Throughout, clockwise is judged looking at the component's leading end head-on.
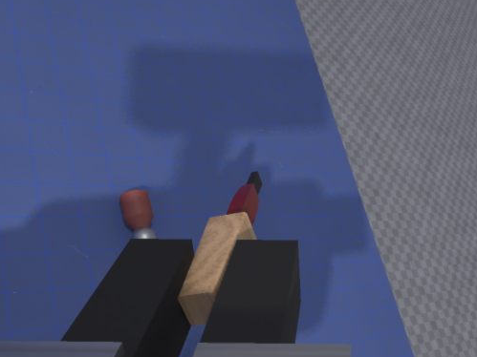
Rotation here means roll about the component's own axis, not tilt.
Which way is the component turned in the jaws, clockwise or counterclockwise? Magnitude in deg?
clockwise, 13°
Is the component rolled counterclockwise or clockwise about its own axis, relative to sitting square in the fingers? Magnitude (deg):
clockwise, 13°
